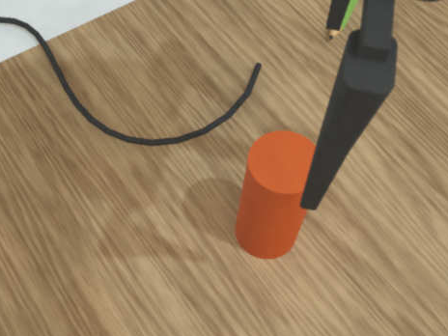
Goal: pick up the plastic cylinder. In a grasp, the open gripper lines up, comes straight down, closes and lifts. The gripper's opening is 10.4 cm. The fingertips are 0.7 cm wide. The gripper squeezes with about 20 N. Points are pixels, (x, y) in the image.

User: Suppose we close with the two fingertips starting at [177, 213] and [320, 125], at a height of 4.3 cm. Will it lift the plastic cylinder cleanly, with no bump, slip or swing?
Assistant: No
